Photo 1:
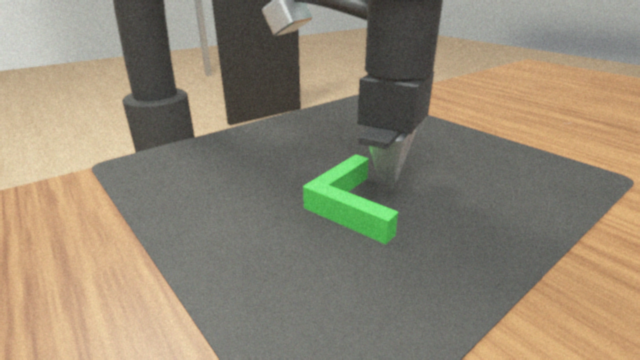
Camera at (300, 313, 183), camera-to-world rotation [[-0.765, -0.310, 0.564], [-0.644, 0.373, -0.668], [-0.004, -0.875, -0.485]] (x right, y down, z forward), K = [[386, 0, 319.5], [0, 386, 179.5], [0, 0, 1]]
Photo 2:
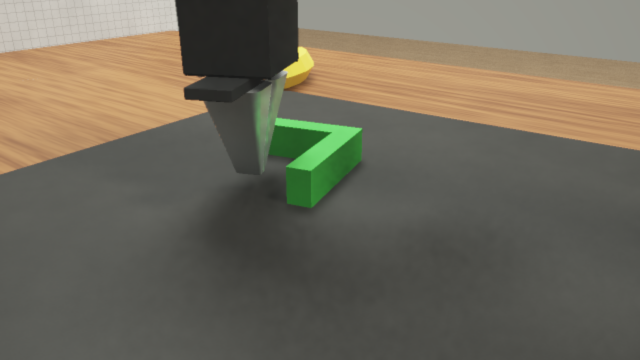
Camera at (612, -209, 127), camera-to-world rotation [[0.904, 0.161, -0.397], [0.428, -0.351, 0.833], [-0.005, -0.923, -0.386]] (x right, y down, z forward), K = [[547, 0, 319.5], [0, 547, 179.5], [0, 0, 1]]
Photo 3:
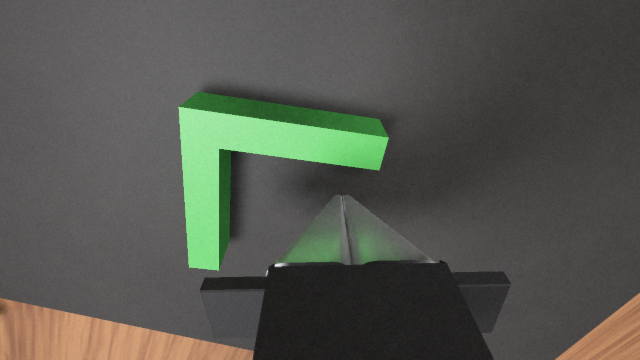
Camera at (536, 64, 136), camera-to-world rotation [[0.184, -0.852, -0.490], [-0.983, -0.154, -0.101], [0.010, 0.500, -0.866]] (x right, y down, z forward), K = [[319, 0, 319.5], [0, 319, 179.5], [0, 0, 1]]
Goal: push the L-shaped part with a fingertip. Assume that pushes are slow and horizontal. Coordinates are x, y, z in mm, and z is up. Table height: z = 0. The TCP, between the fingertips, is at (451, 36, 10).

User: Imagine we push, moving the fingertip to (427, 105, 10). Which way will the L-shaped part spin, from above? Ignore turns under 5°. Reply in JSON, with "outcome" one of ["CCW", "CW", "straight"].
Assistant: {"outcome": "CW"}

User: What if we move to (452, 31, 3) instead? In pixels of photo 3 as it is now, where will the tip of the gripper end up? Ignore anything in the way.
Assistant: (351, 199)

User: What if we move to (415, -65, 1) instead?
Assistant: (493, 272)
